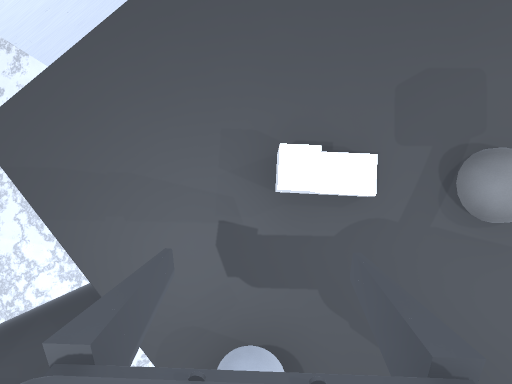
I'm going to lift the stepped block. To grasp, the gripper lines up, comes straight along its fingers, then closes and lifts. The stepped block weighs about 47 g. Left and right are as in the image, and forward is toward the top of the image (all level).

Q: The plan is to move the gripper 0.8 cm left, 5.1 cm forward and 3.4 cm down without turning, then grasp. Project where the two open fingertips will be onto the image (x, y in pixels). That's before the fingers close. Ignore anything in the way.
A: (180, 178) and (322, 180)

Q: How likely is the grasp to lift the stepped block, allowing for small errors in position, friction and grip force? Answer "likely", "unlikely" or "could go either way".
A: likely
